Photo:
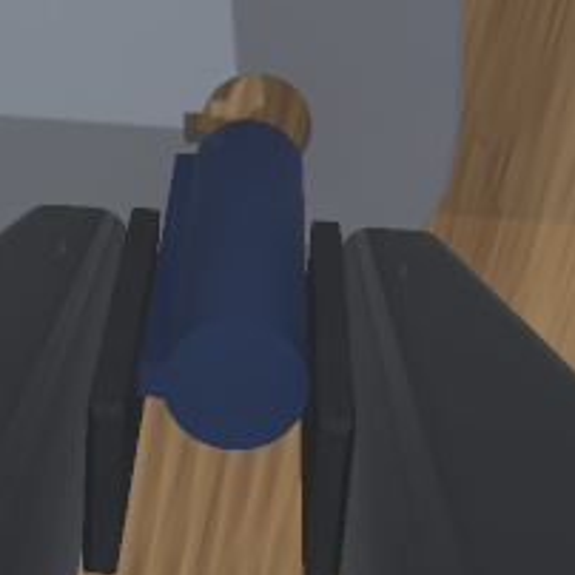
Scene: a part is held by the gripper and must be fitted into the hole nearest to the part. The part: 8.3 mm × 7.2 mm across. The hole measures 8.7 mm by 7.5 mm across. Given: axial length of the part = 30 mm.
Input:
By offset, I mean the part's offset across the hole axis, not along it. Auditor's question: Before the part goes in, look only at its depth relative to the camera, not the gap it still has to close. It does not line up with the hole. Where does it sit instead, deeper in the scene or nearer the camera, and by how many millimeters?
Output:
Deeper in the scene, 1.3 mm
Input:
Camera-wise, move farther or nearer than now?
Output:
Nearer
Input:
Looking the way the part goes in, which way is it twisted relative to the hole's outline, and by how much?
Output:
Clockwise, 6°
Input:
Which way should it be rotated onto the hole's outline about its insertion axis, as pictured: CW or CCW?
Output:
CCW
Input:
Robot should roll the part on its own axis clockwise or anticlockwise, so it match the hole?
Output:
anticlockwise
